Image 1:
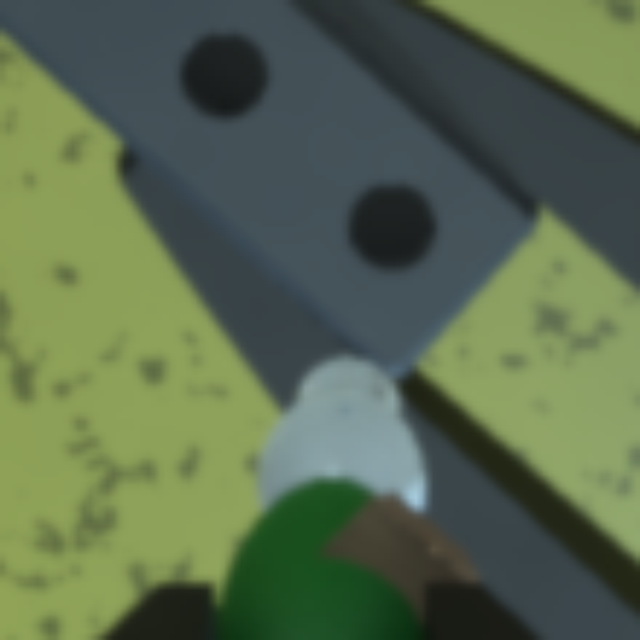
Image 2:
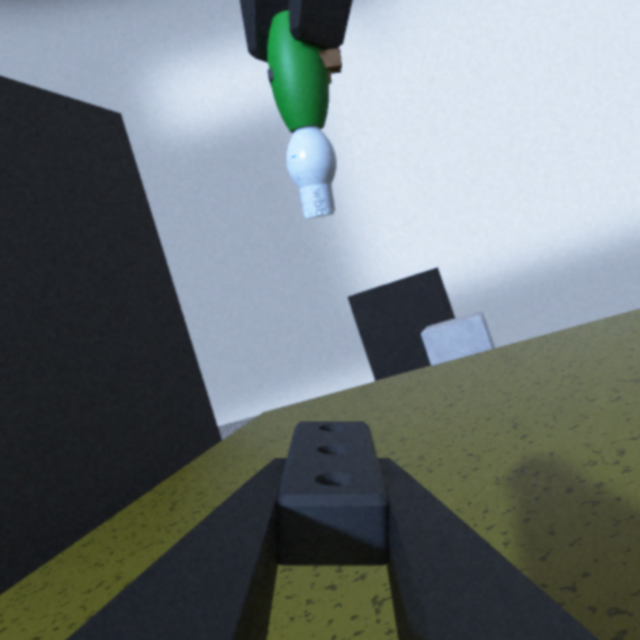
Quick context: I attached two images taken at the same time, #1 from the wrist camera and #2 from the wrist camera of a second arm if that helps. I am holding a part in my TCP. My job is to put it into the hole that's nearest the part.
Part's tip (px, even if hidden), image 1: (349, 401)
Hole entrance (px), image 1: (391, 226)
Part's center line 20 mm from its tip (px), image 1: (337, 509)
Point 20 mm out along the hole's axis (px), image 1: (397, 267)
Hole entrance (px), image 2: (334, 478)
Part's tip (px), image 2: (320, 216)
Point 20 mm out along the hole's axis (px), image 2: (334, 401)
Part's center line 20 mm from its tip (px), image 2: (309, 143)
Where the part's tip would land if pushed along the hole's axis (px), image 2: (320, 473)
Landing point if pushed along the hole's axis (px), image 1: (342, 224)
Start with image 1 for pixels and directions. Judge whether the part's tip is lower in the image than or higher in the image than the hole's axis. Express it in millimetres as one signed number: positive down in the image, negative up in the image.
-0.1
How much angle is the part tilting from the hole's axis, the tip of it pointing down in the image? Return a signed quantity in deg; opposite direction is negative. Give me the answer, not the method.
-8
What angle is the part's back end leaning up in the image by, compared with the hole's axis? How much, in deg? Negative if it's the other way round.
-8
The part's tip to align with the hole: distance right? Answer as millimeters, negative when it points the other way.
5.8
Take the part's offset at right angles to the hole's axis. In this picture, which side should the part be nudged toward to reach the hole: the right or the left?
It should be nudged toward the right.
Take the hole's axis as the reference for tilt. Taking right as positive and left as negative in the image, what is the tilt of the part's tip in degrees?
3°
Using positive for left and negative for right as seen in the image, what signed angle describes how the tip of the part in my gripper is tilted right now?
-3°
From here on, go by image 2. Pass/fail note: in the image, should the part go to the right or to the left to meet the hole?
To the right
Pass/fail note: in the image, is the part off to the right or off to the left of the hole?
Off to the left
